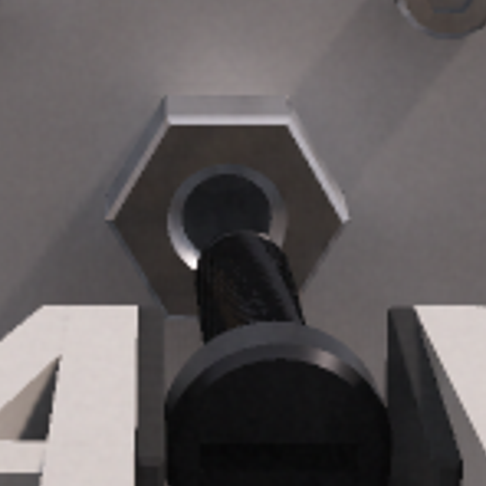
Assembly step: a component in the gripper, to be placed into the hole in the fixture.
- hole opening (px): (227, 221)
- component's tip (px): (242, 274)
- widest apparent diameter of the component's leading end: 94 px
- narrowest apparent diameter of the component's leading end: 90 px
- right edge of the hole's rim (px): (272, 221)
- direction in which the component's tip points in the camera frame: [0.00, -0.26, 0.97]
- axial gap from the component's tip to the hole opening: 24.2 mm
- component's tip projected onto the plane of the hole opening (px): (228, 158)
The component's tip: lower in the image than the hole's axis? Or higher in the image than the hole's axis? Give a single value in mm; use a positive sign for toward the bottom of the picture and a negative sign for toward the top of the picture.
-3.9
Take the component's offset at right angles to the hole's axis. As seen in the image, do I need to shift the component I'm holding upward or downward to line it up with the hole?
downward
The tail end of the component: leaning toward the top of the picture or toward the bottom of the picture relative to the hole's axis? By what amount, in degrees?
up, 1°
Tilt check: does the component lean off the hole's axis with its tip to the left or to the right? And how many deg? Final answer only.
left, 1°
